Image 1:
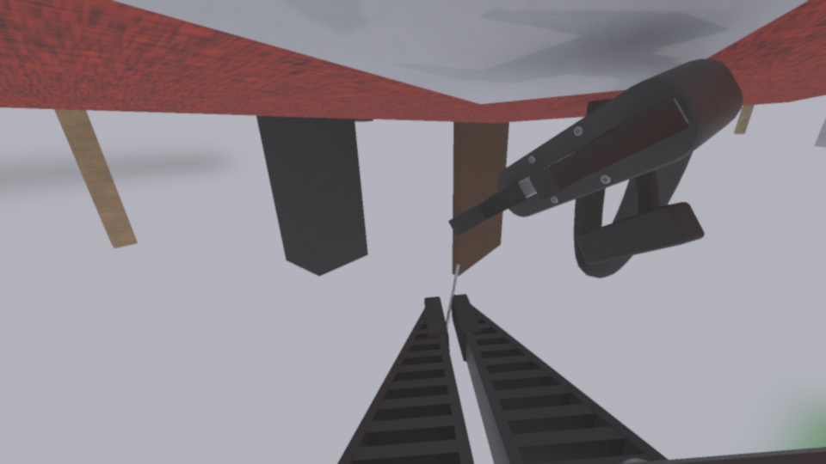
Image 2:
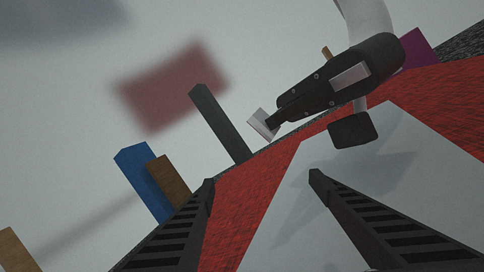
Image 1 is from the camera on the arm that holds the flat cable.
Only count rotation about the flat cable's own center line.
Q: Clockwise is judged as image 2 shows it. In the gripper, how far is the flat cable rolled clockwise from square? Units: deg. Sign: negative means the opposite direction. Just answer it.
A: -8
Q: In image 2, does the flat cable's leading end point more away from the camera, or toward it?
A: toward
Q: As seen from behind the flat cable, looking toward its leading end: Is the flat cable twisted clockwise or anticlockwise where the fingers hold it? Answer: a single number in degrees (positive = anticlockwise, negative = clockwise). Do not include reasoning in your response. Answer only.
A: -8
